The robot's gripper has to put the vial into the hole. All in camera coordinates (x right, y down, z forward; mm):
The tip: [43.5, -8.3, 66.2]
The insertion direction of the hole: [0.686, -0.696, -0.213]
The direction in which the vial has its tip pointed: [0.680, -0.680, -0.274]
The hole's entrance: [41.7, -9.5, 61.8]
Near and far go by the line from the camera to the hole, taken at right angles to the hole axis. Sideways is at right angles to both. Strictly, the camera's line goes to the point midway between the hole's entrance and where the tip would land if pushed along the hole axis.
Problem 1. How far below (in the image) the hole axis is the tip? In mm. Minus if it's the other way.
1
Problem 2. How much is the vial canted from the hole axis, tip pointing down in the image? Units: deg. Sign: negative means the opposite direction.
2
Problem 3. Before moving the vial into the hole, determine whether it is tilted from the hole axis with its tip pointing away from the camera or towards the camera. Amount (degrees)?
towards, 3°
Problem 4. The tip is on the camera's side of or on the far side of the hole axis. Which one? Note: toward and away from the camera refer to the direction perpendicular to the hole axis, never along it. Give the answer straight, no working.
far side
